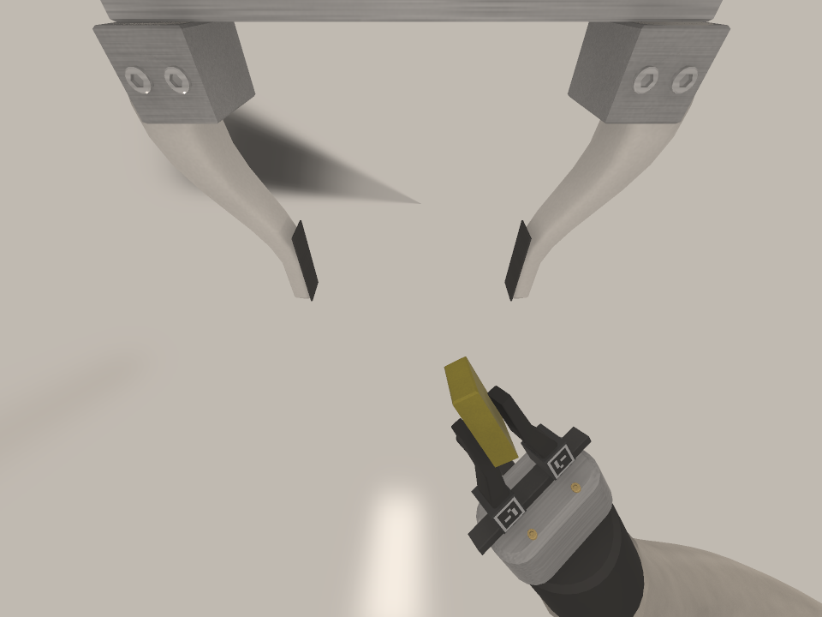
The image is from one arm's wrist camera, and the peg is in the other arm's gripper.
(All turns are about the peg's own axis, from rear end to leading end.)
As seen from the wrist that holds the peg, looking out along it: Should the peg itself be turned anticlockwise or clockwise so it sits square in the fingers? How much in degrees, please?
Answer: 23.3° clockwise

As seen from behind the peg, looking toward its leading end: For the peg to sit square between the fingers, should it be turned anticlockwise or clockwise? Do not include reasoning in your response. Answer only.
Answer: clockwise
